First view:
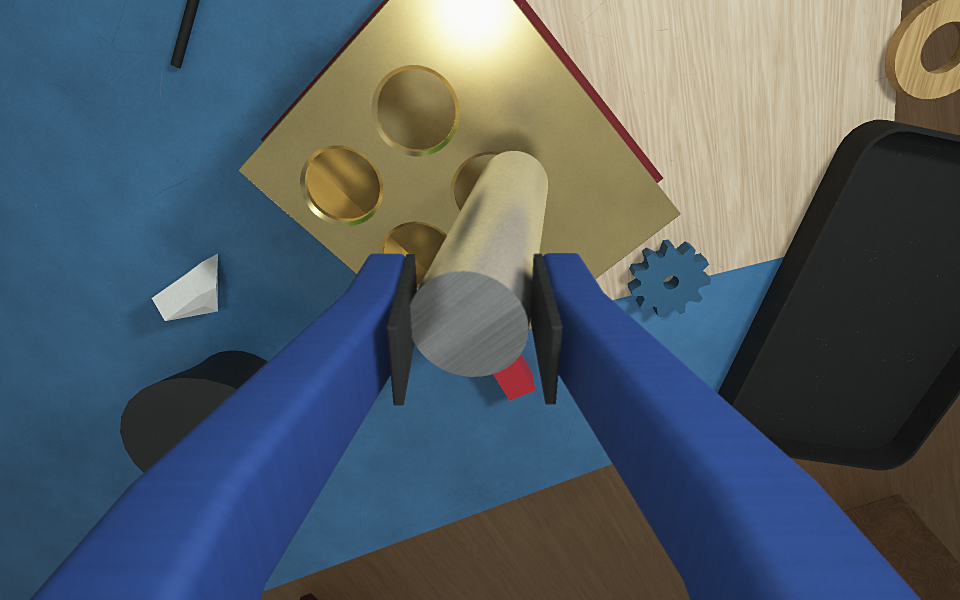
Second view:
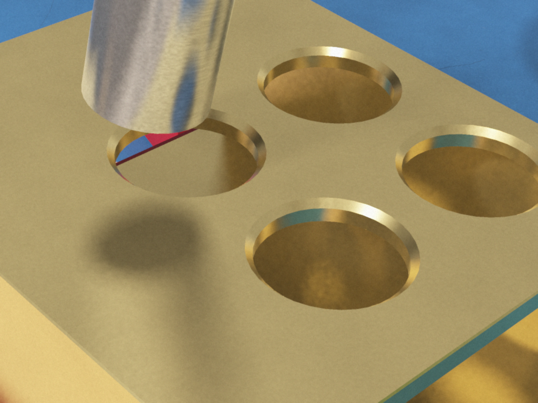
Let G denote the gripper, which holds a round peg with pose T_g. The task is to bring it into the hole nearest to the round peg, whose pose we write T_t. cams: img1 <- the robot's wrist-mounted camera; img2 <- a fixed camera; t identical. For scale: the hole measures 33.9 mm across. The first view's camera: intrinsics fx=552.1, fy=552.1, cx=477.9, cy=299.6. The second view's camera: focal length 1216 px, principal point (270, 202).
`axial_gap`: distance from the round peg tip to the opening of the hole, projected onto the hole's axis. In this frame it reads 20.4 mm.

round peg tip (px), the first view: (513, 185)
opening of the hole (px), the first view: (491, 192)
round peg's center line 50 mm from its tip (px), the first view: (500, 227)
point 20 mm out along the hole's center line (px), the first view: (492, 206)
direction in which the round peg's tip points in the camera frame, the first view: [0.15, -0.46, 0.87]
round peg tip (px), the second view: (146, 95)
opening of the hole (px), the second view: (187, 149)
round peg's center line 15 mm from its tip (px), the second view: (157, 36)
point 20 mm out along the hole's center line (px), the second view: (188, 76)
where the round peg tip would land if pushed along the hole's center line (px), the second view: (146, 171)
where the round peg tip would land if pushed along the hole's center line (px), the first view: (510, 172)
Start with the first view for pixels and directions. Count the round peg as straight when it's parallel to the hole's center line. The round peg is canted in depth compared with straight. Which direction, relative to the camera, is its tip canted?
Away from the camera
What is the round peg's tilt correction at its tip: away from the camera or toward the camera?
The tip needs 1.6° toward the camera.
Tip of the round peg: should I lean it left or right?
Left.
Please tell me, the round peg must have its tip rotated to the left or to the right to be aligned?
To the left.
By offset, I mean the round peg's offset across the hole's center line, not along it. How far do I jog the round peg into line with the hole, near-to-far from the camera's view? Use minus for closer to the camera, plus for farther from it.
+7.8 mm
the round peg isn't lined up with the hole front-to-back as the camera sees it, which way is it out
forward, toward the camera
